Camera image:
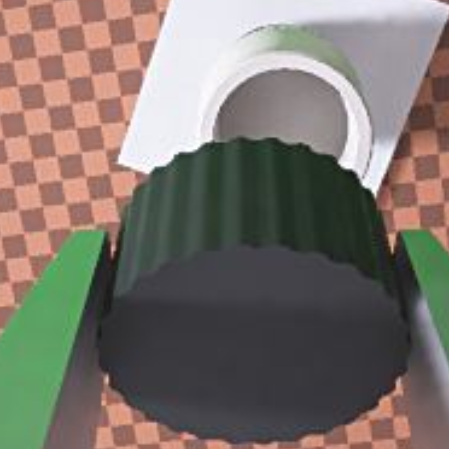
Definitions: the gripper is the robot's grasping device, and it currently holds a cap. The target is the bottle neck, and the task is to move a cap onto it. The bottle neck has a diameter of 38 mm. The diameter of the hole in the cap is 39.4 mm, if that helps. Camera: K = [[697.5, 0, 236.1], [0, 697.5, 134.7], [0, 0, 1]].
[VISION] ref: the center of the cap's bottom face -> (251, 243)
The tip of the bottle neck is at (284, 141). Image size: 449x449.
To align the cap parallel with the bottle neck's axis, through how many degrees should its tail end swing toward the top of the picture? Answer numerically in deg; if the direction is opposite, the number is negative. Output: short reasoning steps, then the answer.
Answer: Leading end at (251, 243)
20 mm back along its center line: (253, 345)
If it were straight, that would be at (247, 292)
The difference has a component of 58.6 px toward the bottom of the picture
At about 6.84 px/mm, that's 58.6 / 6.84 = 8.6 mm
Its tail end leans asin(8.6 / 20) = 25° that way, so its leading end points toward the top of the picture
Answer: 25
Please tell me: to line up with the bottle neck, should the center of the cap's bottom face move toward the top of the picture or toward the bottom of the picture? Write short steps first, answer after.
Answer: Leading end at (251, 243), bottle neck at (284, 141)
Gap along the axis ≈ 37.8 mm
Pushed straight on, it lands at (256, 186)
Its miss has a component of 45.4 px toward the bottom of the picture
Scale that way ≈ 4.55 px/mm
Offset = 45.4 / 4.55 = 10.0 mm
Answer: up
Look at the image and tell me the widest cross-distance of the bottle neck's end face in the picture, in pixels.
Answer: 171 px
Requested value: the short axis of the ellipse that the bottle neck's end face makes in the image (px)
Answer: 167 px
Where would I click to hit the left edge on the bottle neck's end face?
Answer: (199, 140)
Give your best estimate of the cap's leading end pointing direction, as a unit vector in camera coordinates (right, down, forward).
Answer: [0.00, -0.58, 0.81]
